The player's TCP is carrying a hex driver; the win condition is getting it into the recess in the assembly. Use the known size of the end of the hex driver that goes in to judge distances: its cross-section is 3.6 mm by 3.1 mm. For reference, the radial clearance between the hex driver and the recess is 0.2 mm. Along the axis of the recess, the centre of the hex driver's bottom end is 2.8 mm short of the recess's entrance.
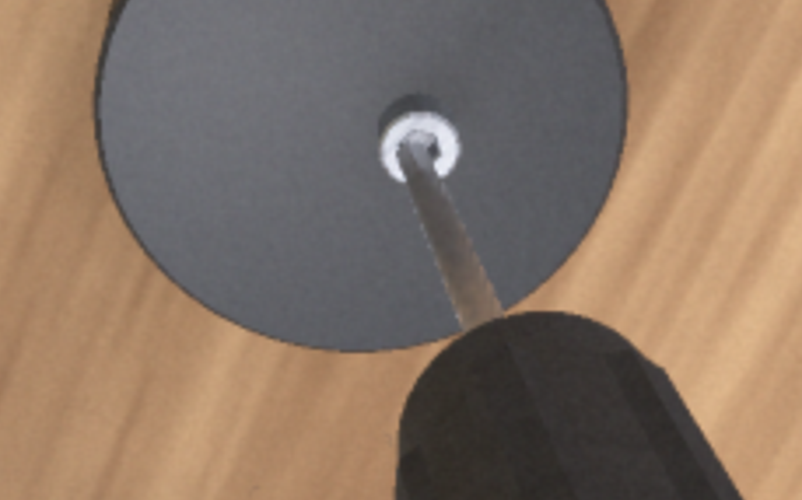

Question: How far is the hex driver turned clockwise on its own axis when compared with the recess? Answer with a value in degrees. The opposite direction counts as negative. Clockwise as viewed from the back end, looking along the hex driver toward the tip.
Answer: 0.0
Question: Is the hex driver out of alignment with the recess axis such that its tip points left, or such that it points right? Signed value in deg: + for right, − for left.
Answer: -5.3
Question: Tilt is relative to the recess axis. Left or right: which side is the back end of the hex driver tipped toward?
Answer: Right
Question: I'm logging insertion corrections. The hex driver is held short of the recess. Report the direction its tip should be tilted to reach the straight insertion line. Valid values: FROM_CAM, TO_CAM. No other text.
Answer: TO_CAM
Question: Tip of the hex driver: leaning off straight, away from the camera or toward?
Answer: Away
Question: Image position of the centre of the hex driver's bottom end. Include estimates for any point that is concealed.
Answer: [411, 155]
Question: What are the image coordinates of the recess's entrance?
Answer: [419, 150]
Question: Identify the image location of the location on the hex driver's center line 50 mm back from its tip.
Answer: [496, 350]
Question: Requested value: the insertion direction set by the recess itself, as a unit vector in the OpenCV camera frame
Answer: [-0.05, -0.43, 0.90]
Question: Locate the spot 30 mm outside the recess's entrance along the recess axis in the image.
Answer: [437, 283]
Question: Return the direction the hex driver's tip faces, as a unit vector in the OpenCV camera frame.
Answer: [-0.13, -0.34, 0.93]
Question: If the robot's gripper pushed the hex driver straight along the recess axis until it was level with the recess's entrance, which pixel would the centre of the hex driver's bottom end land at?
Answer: [410, 144]
